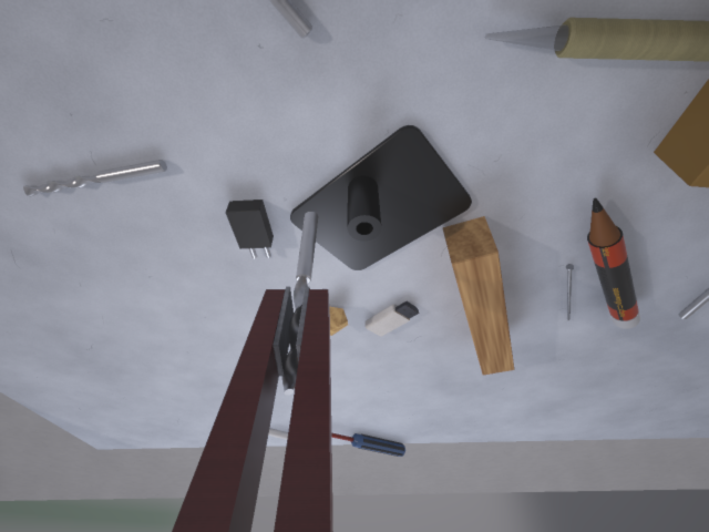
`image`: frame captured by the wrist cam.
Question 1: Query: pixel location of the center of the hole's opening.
(364, 228)

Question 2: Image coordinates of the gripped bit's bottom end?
(311, 215)

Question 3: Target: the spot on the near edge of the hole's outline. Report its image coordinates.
(365, 222)

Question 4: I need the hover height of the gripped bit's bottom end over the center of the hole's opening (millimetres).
2

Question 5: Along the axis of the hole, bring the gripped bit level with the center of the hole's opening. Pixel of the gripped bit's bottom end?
(311, 212)

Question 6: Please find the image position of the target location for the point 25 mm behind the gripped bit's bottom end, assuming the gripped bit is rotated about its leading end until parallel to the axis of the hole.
(306, 259)

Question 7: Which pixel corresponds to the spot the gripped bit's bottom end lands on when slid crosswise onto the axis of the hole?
(364, 231)

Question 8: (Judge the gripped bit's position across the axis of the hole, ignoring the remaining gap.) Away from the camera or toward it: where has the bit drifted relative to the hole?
Toward it

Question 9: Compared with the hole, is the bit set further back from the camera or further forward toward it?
Further forward

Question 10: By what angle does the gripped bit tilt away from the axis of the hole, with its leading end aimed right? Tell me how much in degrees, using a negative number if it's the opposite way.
+1

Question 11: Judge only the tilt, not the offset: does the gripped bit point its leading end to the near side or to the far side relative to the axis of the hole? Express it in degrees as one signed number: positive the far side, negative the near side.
-5
